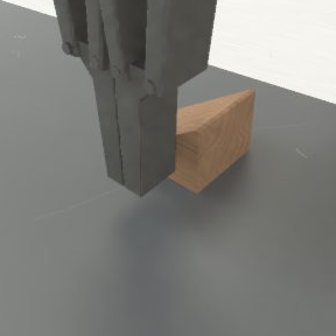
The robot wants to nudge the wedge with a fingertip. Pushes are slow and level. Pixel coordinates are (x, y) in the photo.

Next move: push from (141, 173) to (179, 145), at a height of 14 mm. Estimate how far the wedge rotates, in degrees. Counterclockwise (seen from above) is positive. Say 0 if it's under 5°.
0

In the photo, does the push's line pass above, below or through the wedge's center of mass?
Through it

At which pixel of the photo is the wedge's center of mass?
(197, 136)

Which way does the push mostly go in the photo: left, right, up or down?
right
